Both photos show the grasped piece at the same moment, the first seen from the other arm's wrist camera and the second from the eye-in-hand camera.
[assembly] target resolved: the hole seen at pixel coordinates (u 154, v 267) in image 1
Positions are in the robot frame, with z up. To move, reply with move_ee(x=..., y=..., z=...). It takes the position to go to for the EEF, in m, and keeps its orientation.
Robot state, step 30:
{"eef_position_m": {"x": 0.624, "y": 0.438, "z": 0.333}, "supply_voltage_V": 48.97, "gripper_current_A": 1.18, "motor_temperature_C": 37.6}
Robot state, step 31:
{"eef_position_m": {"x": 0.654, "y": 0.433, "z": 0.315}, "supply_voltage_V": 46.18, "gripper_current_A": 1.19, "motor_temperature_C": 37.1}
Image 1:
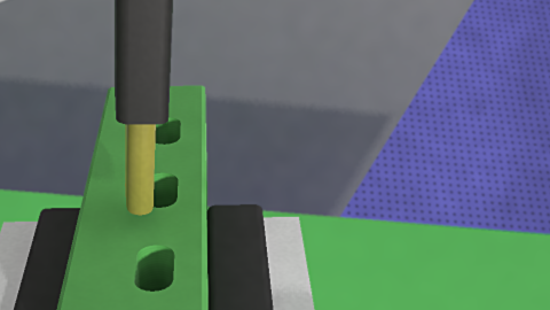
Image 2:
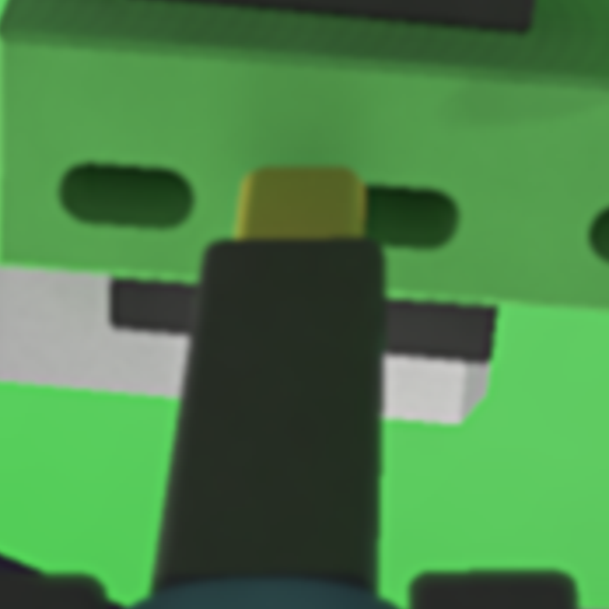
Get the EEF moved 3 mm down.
move_ee(x=0.654, y=0.433, z=0.312)
